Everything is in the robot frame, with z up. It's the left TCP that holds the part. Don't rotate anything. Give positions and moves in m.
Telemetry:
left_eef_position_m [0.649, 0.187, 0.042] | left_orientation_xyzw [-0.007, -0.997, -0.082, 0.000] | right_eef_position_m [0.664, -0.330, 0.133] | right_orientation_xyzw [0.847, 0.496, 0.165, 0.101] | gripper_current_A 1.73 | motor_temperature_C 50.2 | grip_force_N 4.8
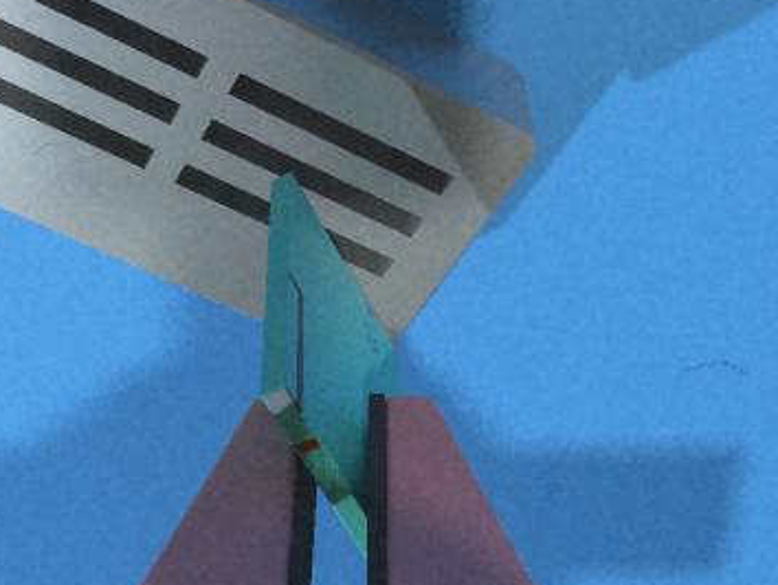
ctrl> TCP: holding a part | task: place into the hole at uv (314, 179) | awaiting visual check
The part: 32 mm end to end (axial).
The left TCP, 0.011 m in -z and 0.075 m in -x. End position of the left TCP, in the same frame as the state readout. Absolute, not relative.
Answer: [0.574, 0.187, 0.031]
